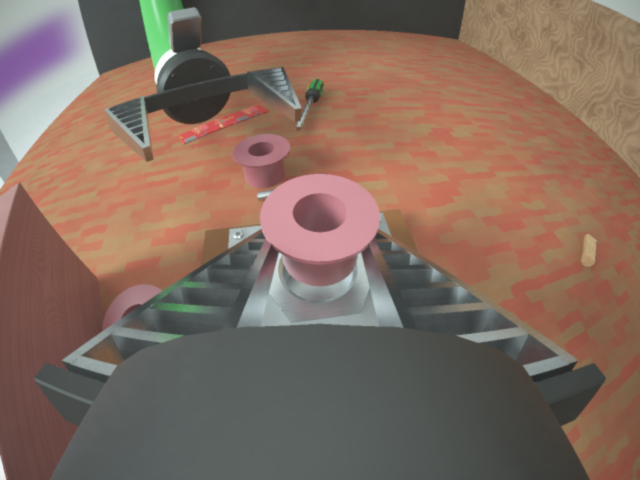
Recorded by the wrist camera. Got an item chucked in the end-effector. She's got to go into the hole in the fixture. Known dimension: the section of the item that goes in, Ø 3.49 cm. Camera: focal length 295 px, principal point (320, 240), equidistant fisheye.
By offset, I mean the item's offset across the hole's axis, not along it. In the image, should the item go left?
Yes
